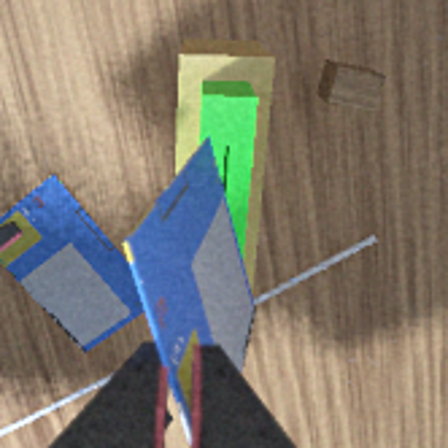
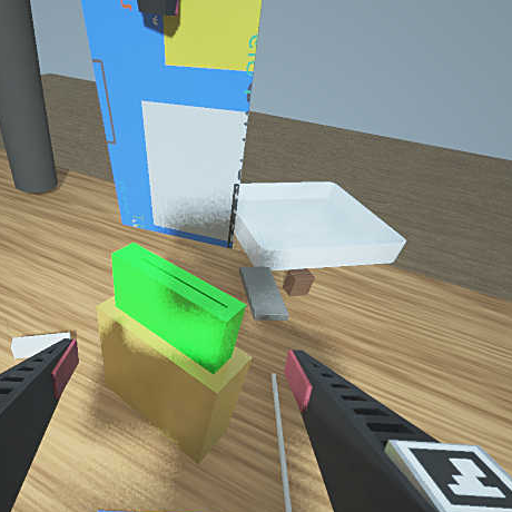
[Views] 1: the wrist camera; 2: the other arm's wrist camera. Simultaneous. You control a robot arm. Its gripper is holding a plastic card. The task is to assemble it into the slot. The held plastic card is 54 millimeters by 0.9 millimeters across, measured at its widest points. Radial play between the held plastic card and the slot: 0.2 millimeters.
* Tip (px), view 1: (232, 227)
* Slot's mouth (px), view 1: (221, 230)
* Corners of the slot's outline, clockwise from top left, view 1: (225, 148), (229, 148), (218, 303), (214, 303)
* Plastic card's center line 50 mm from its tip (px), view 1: (204, 299)
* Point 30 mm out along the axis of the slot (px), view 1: (224, 265)
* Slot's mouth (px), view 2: (181, 281)
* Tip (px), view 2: (174, 235)
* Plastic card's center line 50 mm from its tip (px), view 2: (169, 116)
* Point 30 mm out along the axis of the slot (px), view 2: (187, 224)
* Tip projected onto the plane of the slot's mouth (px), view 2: (172, 272)
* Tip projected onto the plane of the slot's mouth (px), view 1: (229, 206)

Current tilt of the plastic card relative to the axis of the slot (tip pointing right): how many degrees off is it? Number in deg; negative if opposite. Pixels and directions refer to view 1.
+10

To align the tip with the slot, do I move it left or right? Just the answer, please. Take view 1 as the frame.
Left

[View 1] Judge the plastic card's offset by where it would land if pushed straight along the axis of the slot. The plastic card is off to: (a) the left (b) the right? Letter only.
b

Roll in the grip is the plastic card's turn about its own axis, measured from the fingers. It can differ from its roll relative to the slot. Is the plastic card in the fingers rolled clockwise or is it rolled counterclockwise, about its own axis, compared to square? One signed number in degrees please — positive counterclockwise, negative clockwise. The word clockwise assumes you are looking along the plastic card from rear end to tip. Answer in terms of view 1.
+19

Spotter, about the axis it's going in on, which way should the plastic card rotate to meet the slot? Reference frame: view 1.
Clockwise

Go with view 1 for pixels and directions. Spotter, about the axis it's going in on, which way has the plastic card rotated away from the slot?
Counterclockwise

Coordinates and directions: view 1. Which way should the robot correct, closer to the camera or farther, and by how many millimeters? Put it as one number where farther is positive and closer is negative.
+7 mm

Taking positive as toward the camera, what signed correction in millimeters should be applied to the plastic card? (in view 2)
+7 mm

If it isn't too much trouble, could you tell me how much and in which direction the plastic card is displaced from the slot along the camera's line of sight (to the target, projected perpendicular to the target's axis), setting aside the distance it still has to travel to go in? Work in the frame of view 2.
7 mm away from the camera
